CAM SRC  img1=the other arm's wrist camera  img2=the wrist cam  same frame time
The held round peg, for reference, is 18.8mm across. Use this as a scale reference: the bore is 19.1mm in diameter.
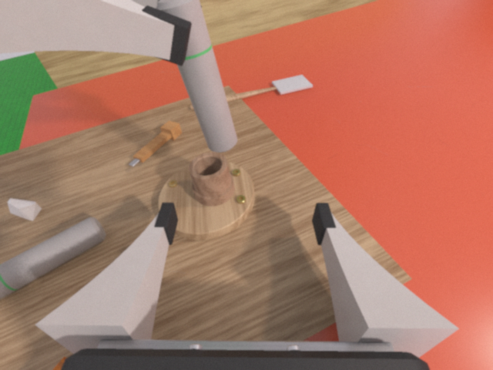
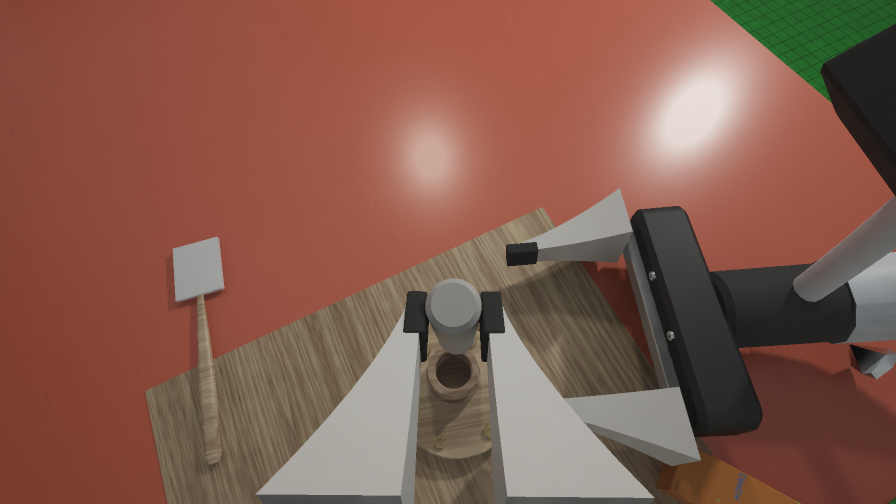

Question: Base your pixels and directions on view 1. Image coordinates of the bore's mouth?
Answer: (207, 165)
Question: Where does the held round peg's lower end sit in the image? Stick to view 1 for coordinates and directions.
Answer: (223, 144)
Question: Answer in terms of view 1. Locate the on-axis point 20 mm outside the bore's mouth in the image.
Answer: (201, 141)
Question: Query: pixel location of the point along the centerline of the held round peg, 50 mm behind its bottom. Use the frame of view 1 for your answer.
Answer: (197, 65)
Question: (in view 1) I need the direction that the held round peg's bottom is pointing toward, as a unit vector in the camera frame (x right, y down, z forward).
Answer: [0.21, 0.70, 0.68]
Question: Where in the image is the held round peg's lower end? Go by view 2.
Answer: (456, 335)
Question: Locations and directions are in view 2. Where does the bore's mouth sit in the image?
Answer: (453, 369)
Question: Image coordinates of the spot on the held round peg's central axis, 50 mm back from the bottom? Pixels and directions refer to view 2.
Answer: (454, 319)
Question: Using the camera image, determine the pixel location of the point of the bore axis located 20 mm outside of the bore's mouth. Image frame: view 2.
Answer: (453, 362)
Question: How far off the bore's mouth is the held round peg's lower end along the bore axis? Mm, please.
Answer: 18.0 mm
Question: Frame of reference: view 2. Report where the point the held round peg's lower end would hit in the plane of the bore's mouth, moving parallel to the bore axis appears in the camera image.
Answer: (456, 343)
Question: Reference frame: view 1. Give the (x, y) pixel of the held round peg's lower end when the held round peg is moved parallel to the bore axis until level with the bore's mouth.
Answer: (227, 165)
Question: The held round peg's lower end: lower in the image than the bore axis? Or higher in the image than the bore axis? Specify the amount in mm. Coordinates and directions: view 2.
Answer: Higher, 13.8 mm
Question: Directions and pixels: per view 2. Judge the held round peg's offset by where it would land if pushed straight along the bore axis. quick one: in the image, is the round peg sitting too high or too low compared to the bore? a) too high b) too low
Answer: a
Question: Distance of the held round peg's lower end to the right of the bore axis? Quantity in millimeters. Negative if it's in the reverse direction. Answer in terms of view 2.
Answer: 1.8
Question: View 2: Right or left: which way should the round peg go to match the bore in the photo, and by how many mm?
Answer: Left, 1.8 mm
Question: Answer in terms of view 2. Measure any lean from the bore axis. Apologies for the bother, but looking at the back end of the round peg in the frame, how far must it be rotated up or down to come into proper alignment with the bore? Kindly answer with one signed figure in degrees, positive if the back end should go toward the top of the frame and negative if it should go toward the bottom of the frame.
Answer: +6.1°
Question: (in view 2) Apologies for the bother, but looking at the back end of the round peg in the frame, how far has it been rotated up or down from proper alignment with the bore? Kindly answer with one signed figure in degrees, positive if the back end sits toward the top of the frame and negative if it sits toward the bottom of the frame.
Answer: -6.1°
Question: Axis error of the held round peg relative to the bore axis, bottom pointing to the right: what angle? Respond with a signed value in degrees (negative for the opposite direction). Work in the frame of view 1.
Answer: 5.7
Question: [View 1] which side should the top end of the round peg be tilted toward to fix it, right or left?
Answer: right
